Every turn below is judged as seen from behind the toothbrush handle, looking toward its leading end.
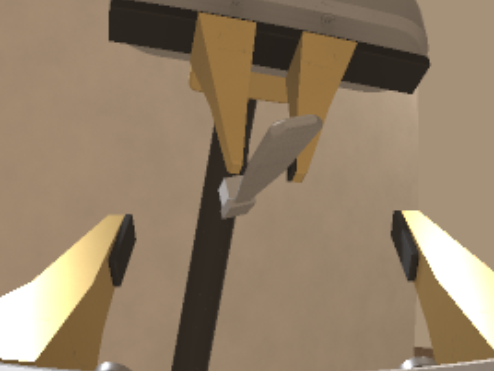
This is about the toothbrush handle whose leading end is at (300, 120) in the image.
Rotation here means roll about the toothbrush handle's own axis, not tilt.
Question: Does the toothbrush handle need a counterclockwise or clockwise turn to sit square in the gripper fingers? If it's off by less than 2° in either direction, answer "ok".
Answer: Counterclockwise
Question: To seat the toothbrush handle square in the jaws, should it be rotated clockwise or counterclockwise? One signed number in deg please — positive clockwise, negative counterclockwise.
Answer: -20
